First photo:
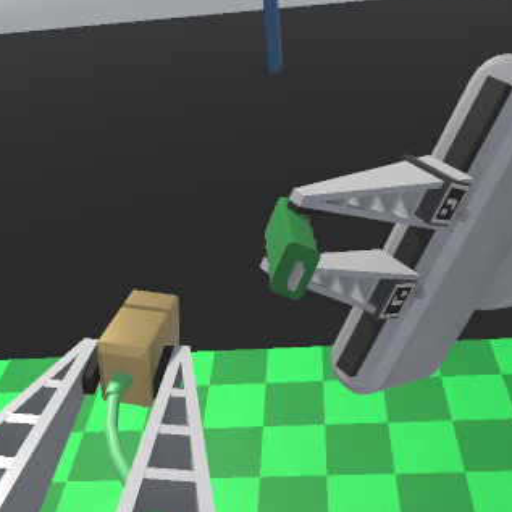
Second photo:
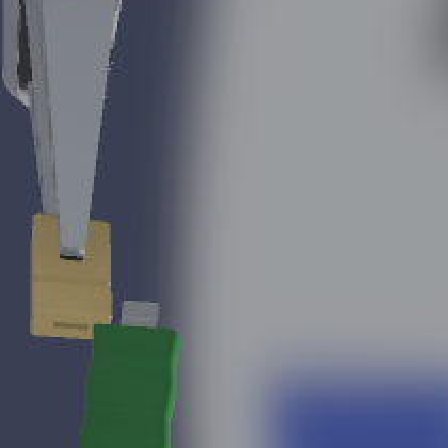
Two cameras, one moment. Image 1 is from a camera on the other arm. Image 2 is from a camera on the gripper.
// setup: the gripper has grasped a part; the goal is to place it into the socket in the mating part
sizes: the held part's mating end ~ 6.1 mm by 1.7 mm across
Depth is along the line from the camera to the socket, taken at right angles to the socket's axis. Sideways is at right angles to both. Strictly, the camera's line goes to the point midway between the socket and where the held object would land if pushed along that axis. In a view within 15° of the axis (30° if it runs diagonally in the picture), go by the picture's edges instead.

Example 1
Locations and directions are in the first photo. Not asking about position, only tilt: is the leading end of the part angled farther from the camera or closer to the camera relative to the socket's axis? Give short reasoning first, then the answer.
Leading end at [296, 280]
30 mm back along its center line: [288, 239]
If it were straight, that would be at [308, 231]
The difference has a component of 14.9 px farther from the camera
At about 3.23 px/mm, that's 14.9 / 3.23 = 4.6 mm
Its back end leans asin(4.6 / 30) = 9° that way, so its leading end points closer to the camera
=> closer
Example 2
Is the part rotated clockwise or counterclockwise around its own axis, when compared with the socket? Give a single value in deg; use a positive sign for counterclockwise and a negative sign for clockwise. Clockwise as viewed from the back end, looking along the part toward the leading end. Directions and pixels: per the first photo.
19
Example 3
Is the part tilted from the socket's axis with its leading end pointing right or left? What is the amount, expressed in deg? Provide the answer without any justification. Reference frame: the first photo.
8° right
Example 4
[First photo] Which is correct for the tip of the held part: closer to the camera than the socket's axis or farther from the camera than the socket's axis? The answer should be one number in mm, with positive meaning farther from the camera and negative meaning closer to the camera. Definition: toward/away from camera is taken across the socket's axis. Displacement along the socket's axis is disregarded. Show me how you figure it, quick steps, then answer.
The first photo: leading end at [296, 280], socket at [156, 320]
The second photo: leading end at [141, 303], socket at [70, 326]
Let g be the gap along the axis, d the offset away from the first photo's camera, and s the offset to the right in the first photo
s ≈ 27.4 mm
In the first photo it looks 25.1 mm out along the axis: 0.6 g - 0.79 d + 0.12 s = 25.1
In the second photo it looks -4.4 mm out along the axis: 0.88 g + 0.11 d - 0.46 s = -4.4
Solving: g = 11.7 mm, d = -18.7 mm
=> -18.7
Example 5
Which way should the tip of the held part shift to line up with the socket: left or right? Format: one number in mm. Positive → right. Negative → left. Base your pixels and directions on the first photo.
-27.4
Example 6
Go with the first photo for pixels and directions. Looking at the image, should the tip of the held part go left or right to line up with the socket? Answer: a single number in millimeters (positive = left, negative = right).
27.4
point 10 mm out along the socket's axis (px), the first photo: [168, 299]
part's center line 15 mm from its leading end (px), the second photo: [132, 386]
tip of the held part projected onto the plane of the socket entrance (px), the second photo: [139, 246]
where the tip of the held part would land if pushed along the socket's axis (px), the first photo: [290, 303]
